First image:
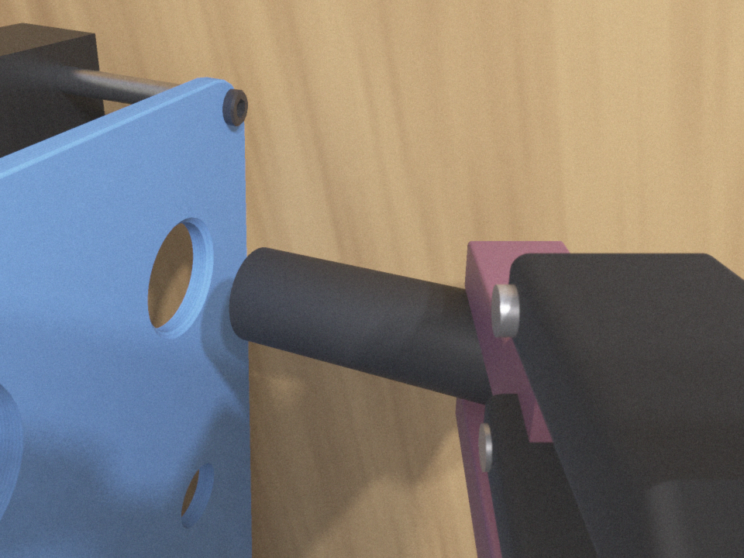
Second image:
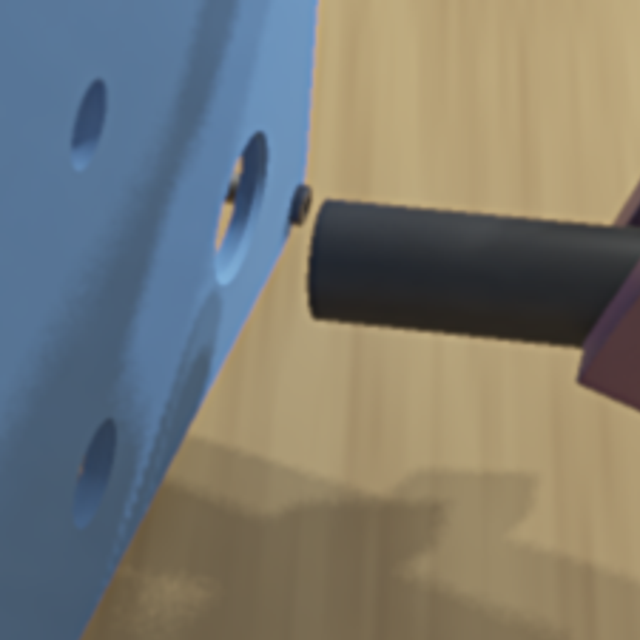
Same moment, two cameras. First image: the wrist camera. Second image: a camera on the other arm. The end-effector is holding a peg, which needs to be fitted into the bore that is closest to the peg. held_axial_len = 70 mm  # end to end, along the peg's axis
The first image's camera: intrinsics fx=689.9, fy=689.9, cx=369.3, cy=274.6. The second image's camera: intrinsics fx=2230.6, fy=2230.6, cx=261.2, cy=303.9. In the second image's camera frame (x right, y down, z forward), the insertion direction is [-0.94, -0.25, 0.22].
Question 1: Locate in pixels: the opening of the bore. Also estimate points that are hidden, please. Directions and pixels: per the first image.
x=183, y=278
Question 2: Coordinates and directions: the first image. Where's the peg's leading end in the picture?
x=256, y=293
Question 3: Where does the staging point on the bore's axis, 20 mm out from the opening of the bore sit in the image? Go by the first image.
x=292, y=303
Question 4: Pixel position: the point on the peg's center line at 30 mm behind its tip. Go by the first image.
x=420, y=332
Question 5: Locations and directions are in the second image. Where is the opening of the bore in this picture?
x=242, y=207
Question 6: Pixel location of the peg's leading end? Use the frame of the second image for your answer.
x=321, y=259
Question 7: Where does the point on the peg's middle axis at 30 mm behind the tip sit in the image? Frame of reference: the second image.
x=547, y=282
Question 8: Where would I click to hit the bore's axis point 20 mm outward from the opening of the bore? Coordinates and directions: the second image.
x=386, y=244
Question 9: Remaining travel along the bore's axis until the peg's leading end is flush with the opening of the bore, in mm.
11.9 mm
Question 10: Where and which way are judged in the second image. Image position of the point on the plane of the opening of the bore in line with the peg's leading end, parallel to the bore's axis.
x=236, y=237
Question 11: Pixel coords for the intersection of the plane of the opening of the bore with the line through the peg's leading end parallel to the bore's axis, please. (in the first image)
x=194, y=279
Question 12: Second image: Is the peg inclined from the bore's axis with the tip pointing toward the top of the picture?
No
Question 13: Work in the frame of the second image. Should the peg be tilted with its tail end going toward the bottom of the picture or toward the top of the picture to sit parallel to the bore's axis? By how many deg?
Down, 8°
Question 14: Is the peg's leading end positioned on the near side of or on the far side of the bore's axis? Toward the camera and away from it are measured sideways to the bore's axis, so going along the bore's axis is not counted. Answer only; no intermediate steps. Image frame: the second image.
Far side
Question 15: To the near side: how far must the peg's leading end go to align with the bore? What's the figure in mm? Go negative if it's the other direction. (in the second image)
+0.9
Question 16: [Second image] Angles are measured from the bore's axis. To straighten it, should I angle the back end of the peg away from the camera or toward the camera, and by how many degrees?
Away from the camera, 2 degrees
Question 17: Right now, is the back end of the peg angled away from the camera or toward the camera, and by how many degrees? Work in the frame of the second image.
Toward the camera, 2 degrees
